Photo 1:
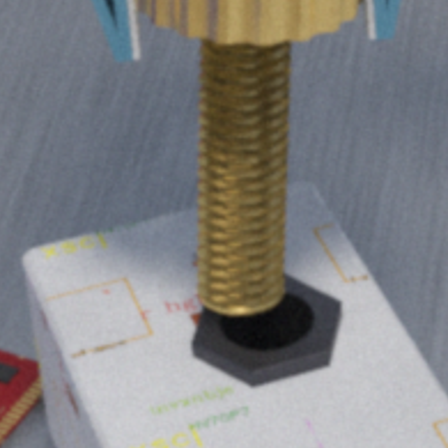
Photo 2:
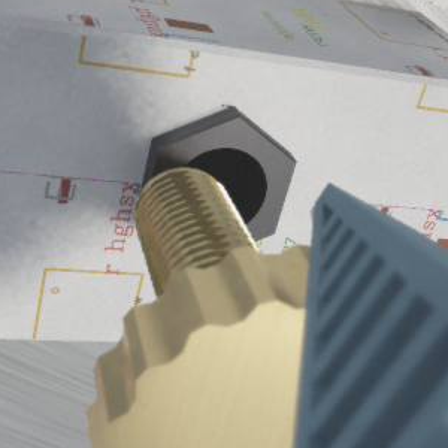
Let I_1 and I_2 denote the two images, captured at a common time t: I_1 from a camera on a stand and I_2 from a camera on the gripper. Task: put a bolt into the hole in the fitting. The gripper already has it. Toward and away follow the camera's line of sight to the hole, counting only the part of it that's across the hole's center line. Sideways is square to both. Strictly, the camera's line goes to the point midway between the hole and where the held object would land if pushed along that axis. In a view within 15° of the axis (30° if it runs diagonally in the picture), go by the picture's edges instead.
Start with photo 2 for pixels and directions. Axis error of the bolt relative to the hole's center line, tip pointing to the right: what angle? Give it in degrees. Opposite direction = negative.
+1
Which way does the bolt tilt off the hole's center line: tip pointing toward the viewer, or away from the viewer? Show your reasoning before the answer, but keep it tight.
If it were straight, the bolt would be seen about 33° from end-on
It's seen about 24° from end-on
Its back end leans 33 - 24 = 9° toward the viewer, so its tip points away from the viewer
Answer: Away
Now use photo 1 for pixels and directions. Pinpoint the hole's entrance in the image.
(267, 320)
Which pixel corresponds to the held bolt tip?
(240, 293)
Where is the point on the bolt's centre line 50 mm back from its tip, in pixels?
(244, 91)
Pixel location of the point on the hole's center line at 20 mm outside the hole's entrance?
(261, 248)
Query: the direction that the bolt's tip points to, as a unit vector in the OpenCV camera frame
[-0.06, 0.89, 0.46]
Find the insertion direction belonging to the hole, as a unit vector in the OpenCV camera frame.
[0.01, 0.81, 0.59]
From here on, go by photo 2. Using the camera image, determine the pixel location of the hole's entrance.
(219, 193)
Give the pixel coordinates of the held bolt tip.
(181, 210)
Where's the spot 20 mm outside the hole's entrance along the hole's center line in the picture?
(247, 243)
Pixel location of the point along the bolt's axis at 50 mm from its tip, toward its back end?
(230, 328)
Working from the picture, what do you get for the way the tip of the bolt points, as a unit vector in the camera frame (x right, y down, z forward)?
[-0.19, -0.44, 0.88]
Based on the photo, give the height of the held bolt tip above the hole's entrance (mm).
2.6 mm
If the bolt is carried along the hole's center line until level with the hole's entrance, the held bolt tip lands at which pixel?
(178, 204)
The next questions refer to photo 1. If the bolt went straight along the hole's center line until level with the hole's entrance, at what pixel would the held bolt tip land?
(240, 302)
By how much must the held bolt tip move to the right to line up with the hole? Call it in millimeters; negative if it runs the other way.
+5.5
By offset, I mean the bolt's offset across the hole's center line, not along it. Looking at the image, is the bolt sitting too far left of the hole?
Yes
